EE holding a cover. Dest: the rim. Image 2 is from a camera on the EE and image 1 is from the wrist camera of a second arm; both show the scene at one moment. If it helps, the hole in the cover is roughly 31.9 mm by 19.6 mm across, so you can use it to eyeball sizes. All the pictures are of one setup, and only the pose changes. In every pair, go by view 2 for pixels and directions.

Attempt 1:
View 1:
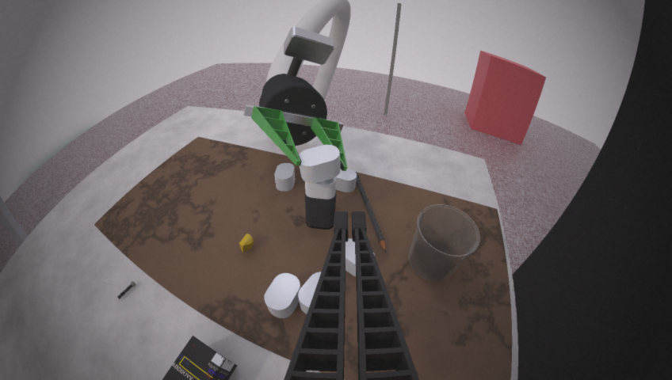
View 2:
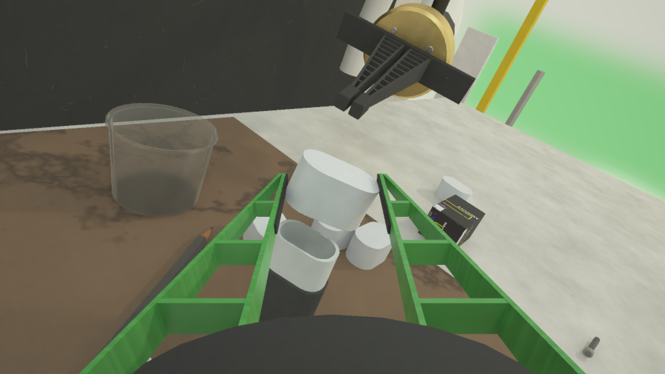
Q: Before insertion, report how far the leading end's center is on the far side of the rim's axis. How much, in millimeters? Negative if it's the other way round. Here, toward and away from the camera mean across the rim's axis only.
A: +7.7
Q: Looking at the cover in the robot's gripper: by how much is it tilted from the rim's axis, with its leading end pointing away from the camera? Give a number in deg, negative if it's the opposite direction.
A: -5.5
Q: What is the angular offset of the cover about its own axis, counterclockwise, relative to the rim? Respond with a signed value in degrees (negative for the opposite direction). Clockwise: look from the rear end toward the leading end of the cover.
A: +25.8
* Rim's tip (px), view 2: (307, 239)
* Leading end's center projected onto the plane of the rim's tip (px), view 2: (313, 230)

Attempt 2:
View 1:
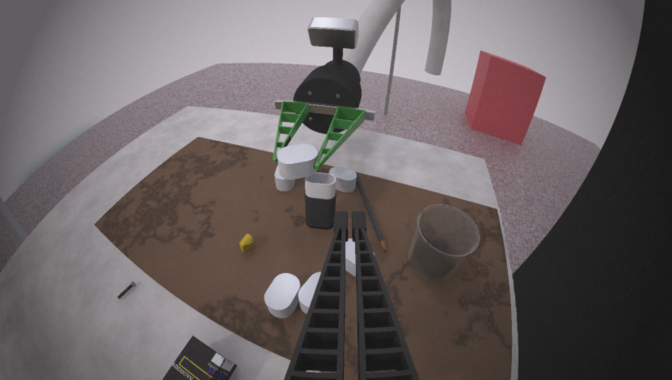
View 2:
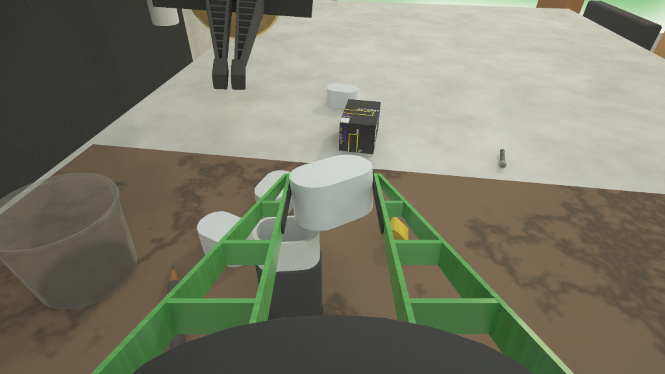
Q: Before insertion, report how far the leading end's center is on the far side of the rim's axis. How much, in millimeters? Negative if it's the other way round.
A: +1.2
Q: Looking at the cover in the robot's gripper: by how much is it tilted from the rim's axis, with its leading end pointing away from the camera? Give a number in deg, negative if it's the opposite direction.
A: -9.4
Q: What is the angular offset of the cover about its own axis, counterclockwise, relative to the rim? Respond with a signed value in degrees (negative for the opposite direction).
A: +25.5
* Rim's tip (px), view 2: (286, 229)
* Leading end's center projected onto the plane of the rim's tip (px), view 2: (333, 225)

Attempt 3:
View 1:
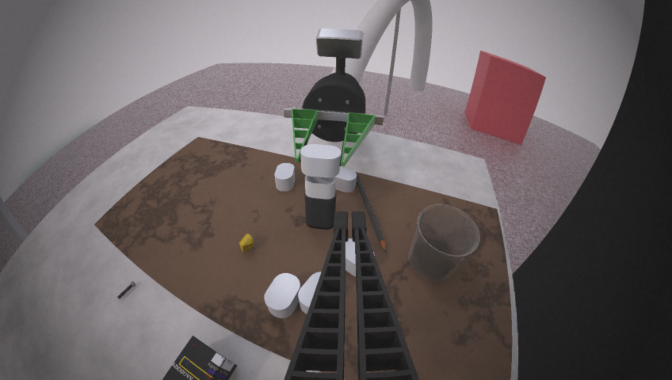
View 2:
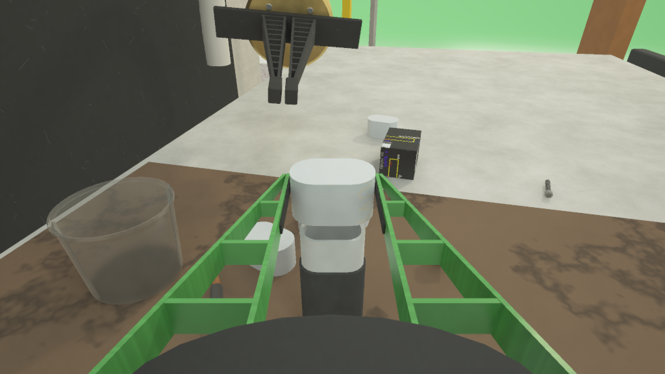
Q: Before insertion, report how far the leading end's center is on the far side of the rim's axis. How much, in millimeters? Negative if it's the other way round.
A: 0.0
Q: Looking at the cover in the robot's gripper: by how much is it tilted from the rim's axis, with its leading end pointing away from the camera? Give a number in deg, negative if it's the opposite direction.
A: 0.0
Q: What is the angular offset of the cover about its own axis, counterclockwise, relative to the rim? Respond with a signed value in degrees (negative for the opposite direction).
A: 0.0
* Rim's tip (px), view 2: (332, 229)
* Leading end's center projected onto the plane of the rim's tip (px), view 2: (332, 229)
